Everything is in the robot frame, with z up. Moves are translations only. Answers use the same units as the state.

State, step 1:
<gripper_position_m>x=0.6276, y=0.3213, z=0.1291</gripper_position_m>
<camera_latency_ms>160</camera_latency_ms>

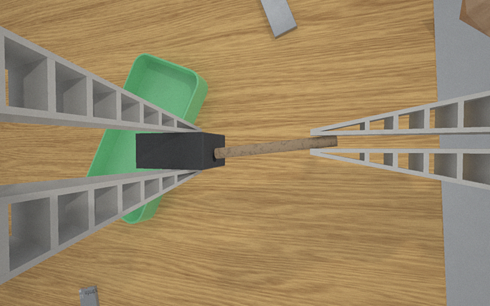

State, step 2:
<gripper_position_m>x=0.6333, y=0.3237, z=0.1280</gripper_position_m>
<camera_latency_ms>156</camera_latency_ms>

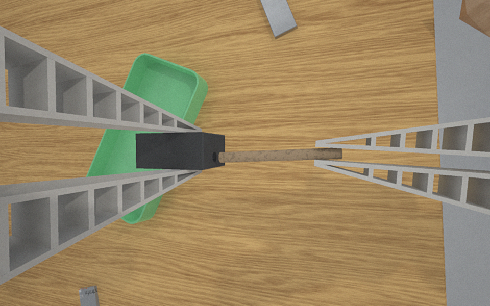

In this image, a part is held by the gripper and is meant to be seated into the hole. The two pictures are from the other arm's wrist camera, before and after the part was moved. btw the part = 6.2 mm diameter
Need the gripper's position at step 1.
x=0.6276, y=0.3213, z=0.1291
